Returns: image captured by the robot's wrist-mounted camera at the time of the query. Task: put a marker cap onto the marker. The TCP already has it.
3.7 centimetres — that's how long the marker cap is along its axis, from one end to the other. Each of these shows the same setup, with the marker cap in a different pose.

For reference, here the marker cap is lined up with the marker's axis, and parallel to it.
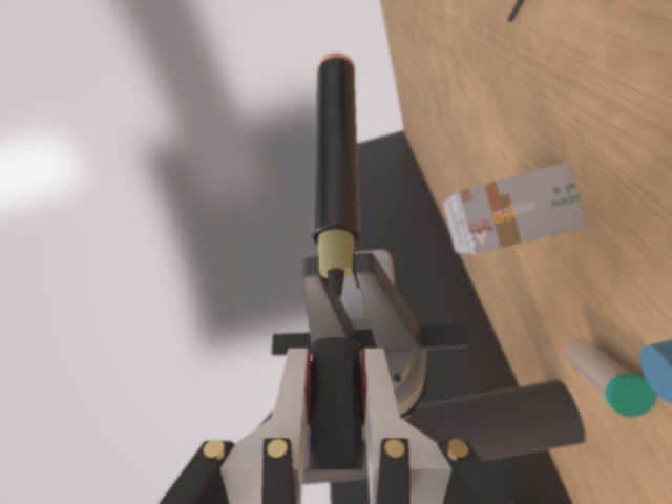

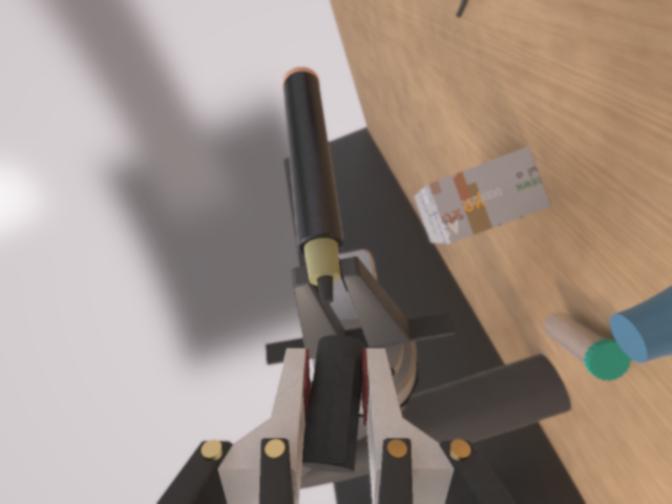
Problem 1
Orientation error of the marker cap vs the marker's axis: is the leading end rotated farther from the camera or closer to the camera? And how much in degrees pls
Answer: Farther, 6°
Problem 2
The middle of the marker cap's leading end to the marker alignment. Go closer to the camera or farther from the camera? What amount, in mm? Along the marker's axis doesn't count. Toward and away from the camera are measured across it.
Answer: Farther, 7 mm
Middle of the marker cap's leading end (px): (341, 344)
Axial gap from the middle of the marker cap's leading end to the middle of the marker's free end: 18 mm

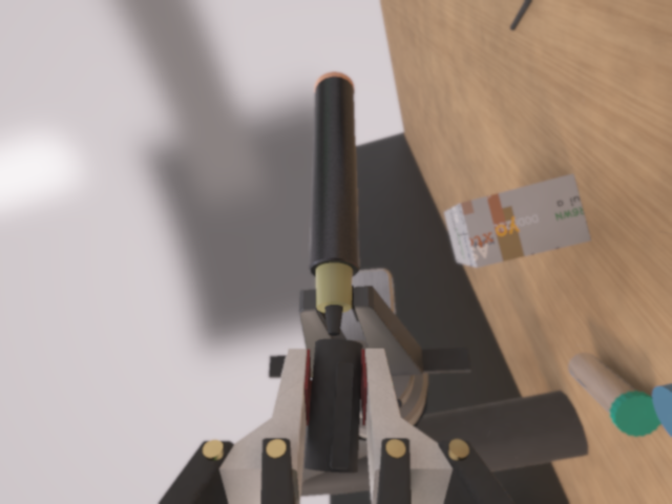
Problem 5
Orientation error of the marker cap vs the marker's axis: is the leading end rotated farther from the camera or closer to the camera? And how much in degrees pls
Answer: Closer, 5°
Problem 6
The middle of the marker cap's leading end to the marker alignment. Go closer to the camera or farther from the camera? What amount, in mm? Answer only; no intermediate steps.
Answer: 0 mm
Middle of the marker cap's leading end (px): (339, 343)
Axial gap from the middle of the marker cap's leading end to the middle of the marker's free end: 3 mm

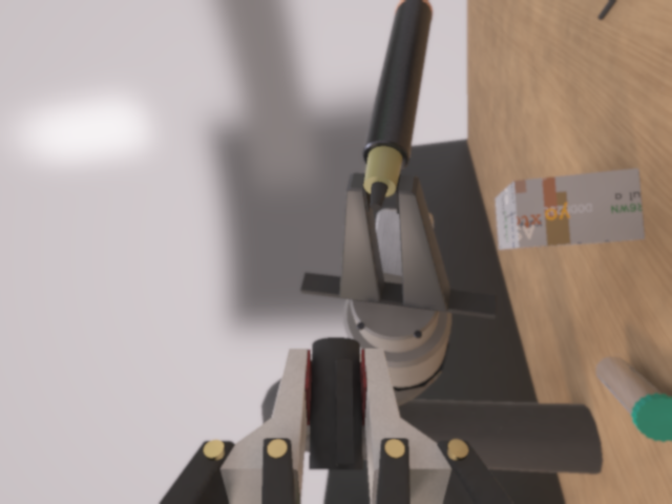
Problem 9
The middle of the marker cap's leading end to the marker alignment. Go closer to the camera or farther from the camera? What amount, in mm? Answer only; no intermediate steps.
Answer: Closer, 11 mm
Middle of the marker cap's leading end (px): (336, 343)
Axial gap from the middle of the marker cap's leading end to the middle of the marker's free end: 49 mm

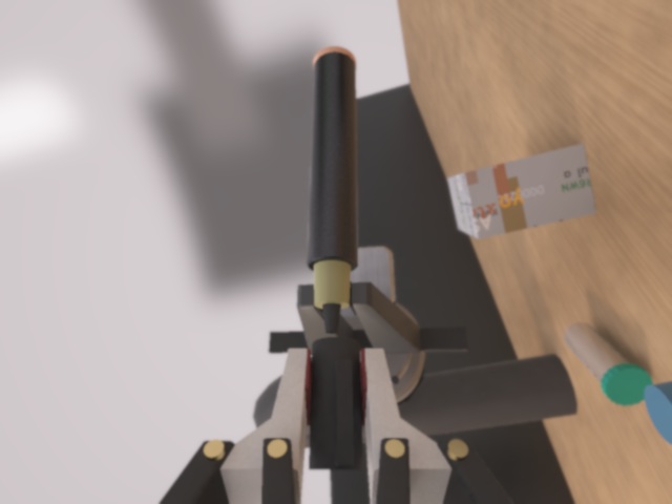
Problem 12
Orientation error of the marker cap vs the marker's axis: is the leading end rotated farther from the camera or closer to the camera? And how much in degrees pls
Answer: Farther, 7°
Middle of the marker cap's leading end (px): (336, 343)
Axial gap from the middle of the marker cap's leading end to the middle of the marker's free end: 4 mm

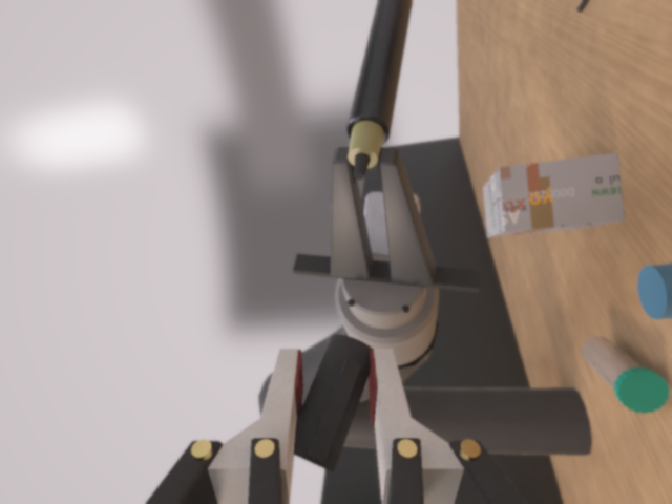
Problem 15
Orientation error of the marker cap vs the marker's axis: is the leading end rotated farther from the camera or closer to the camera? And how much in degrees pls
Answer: 0°
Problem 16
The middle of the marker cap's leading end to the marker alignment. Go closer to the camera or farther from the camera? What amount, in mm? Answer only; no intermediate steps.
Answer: Closer, 8 mm
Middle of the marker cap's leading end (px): (354, 345)
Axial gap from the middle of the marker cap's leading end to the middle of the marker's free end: 64 mm

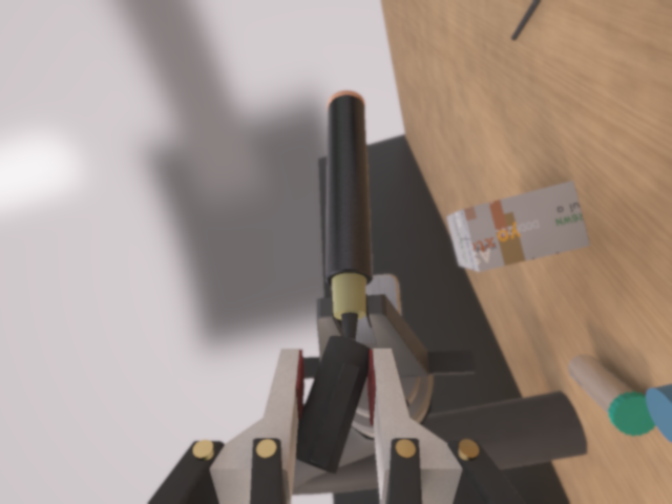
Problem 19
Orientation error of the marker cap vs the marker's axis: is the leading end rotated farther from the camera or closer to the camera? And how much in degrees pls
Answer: Closer, 3°
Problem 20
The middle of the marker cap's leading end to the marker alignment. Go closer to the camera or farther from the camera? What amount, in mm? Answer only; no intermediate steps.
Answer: Farther, 11 mm
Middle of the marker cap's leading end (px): (352, 344)
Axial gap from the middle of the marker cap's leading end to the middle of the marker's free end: 5 mm

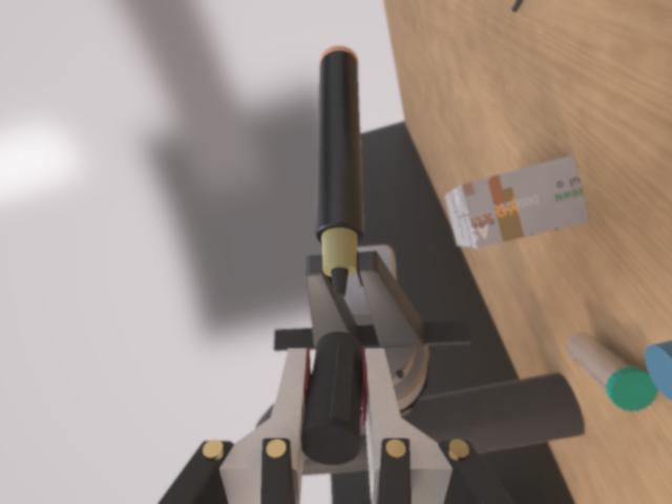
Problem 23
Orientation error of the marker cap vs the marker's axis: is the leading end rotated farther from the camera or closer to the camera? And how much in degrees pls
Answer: Farther, 35°
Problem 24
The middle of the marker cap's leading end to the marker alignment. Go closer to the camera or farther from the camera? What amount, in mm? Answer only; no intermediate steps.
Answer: Closer, 5 mm
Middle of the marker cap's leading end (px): (339, 349)
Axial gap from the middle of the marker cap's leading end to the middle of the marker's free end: 17 mm
